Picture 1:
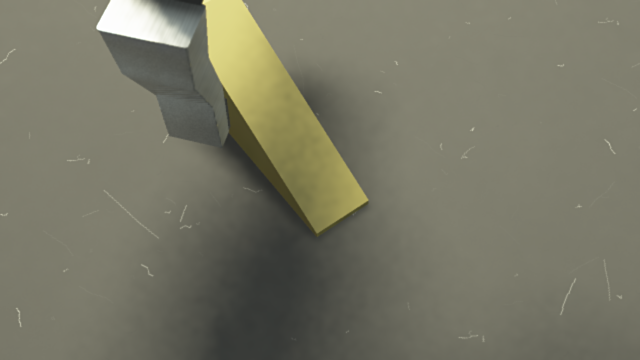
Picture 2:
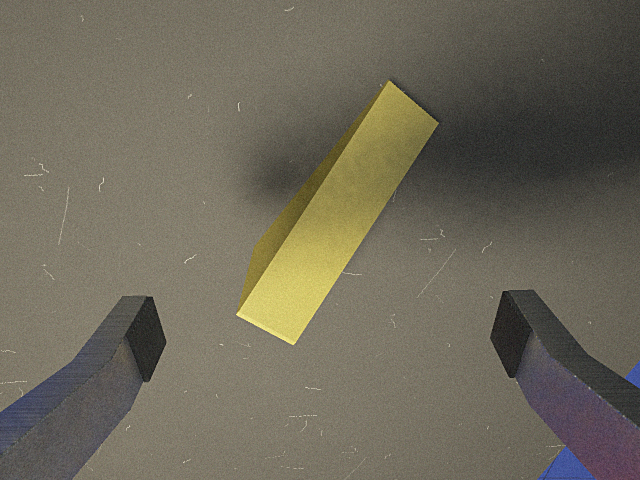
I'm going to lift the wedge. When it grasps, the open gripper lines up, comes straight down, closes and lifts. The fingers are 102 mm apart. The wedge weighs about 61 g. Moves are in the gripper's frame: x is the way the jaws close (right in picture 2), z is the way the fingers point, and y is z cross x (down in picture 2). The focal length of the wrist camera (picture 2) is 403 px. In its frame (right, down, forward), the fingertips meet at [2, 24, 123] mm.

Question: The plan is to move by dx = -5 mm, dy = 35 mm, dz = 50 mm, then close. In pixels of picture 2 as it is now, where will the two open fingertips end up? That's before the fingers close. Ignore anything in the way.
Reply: [203, 301] and [427, 298]

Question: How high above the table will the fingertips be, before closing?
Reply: 23 mm

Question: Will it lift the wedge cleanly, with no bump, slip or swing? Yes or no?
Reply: No

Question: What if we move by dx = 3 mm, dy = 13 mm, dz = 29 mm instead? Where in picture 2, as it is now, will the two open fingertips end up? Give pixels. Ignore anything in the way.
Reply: [202, 292] and [469, 288]

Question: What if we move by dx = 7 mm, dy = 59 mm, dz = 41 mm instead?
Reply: [234, 353] and [452, 350]

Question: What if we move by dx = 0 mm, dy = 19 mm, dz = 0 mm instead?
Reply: [173, 362] and [483, 358]
